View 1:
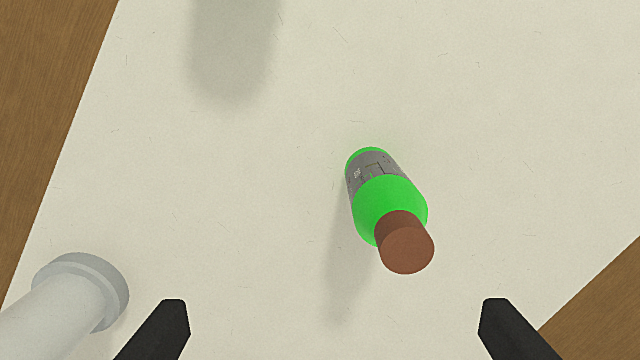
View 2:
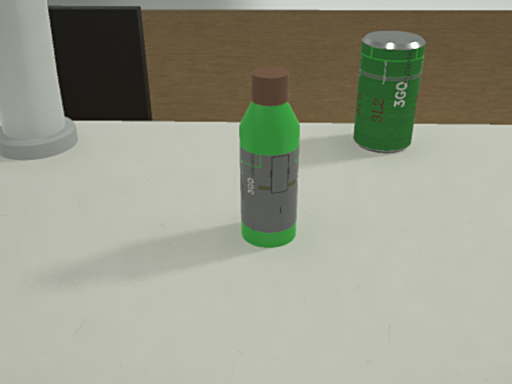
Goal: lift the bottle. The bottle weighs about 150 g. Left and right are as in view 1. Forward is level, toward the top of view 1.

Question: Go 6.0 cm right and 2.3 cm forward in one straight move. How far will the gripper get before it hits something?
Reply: All the way
